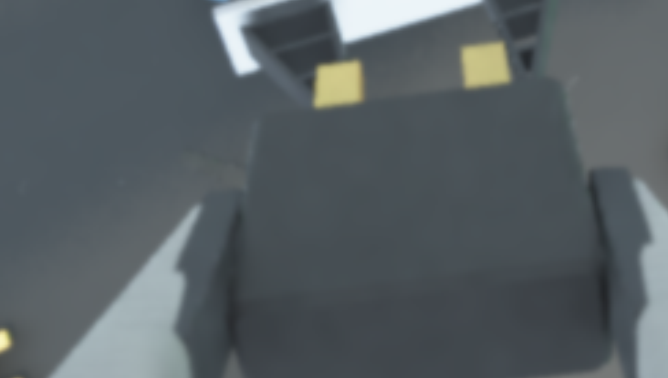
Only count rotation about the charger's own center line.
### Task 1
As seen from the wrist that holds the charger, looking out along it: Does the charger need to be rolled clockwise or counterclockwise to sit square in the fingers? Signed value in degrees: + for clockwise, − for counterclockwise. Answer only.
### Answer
4
